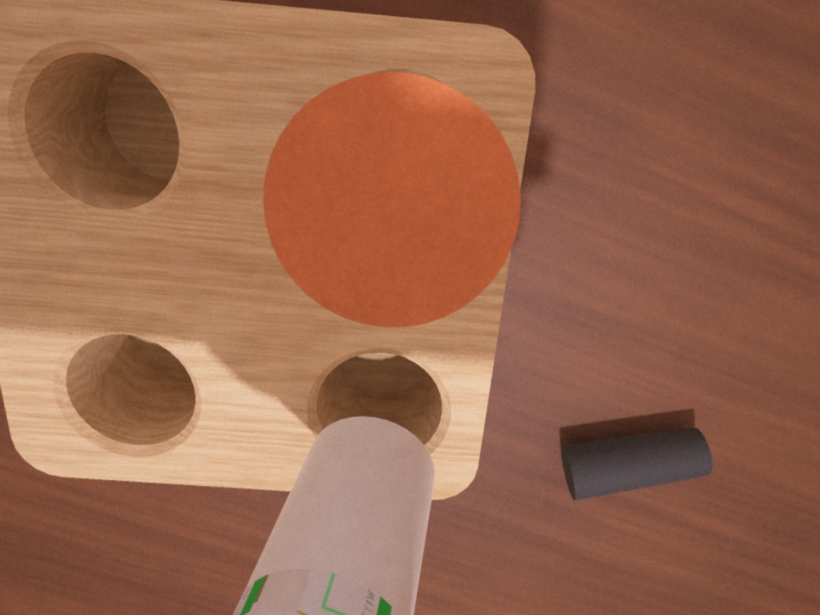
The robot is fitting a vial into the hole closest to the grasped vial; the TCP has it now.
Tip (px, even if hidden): (372, 465)
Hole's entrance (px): (379, 413)
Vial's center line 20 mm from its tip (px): (350, 536)
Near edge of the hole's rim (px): (384, 356)
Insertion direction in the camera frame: [0.00, -0.38, 0.93]
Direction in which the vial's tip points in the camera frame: [0.15, -0.43, 0.89]
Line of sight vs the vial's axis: 43°
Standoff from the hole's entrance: 13.7 mm
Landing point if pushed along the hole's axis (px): (375, 430)
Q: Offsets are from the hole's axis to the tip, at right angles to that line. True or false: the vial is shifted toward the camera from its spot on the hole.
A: False
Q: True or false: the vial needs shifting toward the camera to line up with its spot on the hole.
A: True
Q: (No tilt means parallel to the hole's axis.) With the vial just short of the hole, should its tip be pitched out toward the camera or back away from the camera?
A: Back away from the camera
